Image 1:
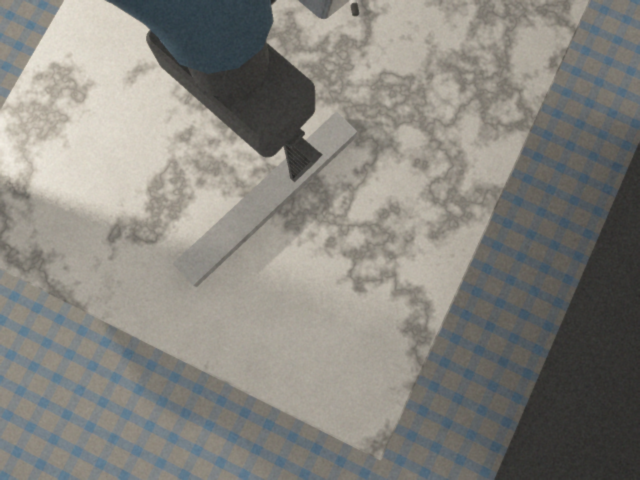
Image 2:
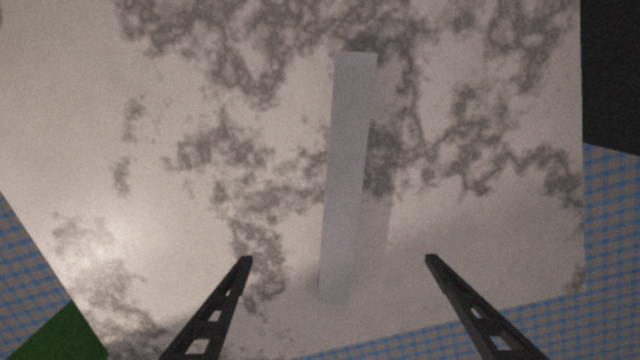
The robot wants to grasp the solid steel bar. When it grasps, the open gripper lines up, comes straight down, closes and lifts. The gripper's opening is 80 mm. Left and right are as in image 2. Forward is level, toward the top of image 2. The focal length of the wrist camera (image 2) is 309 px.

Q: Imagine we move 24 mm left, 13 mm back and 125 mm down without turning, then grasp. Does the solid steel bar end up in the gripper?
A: No

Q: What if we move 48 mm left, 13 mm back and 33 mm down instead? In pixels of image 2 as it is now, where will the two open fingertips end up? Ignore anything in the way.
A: (181, 246) and (320, 245)

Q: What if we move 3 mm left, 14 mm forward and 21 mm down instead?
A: (253, 212) and (408, 211)

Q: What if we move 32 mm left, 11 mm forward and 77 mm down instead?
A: (227, 183) and (343, 182)

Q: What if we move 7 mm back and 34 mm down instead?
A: (265, 236) and (403, 235)

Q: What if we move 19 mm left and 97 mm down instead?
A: (252, 187) and (357, 187)

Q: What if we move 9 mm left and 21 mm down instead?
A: (244, 236) and (395, 235)

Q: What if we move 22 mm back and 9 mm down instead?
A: (259, 285) and (414, 284)

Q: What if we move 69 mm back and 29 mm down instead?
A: (269, 328) and (397, 327)
